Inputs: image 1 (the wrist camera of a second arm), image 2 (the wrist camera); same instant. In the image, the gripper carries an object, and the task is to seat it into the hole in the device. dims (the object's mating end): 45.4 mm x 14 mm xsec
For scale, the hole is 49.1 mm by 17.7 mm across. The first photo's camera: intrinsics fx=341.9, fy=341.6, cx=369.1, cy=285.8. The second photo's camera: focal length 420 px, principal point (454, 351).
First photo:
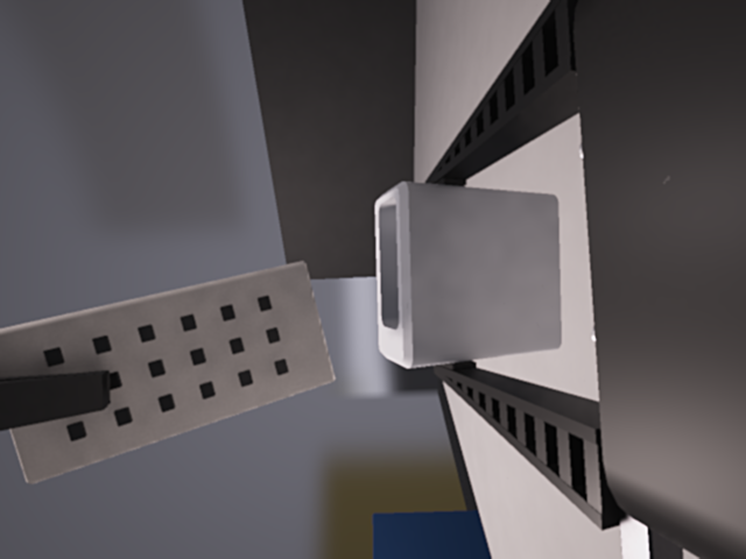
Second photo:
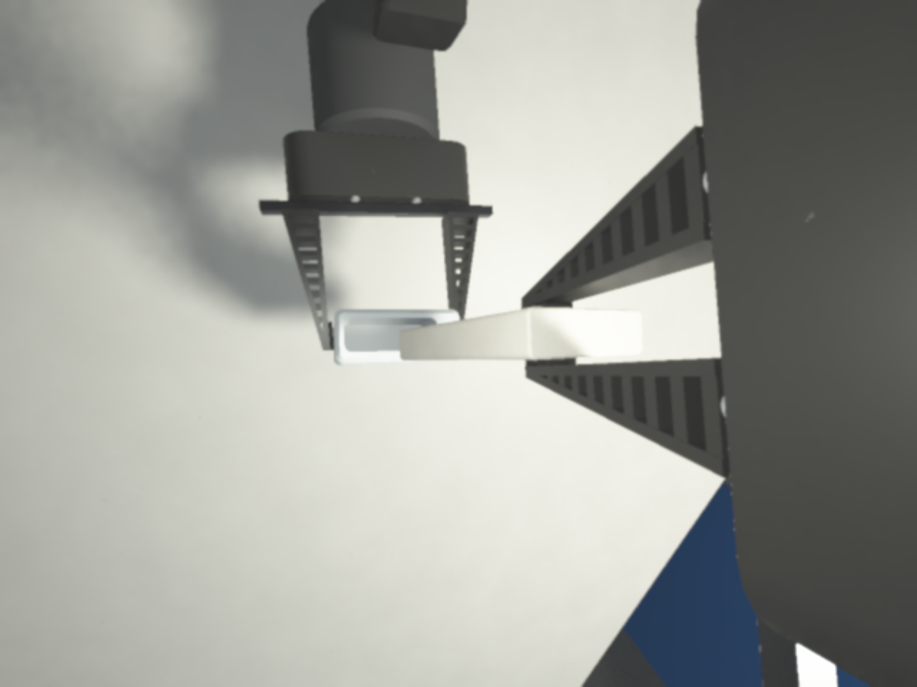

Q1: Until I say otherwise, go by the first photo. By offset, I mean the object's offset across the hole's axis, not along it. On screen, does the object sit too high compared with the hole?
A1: No

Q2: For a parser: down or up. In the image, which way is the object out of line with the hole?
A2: down

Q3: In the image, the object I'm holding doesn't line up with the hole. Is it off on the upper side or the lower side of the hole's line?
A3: lower

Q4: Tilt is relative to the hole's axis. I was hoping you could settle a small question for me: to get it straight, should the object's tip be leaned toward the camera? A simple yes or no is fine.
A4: No

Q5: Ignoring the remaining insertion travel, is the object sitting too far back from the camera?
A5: Yes.

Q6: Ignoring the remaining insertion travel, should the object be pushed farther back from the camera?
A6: No.

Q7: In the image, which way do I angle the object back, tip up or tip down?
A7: Tip down

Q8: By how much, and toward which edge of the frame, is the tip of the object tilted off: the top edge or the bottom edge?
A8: 12° toward the top edge

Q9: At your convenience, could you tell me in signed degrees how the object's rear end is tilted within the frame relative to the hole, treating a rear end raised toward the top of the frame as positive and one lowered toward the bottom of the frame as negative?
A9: -12°
